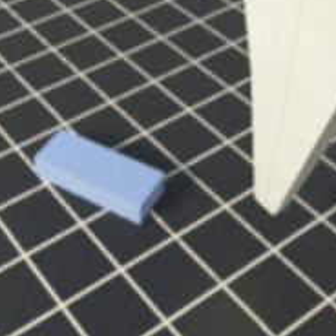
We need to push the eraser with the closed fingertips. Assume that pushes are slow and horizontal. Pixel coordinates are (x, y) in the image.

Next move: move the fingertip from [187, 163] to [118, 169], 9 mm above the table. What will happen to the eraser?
It slides, and turns clockwise by about 20° (seen from above).
